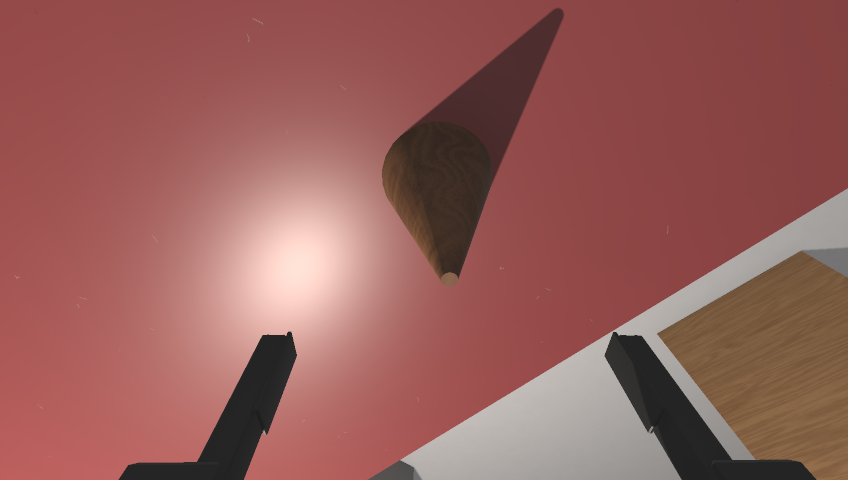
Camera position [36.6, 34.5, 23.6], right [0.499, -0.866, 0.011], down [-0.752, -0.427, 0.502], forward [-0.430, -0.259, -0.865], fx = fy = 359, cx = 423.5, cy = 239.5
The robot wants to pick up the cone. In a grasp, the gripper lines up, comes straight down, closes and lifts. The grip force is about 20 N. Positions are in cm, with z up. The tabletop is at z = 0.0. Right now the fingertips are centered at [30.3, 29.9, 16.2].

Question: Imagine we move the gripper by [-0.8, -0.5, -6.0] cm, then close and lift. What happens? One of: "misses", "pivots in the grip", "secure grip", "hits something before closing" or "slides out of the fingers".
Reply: secure grip
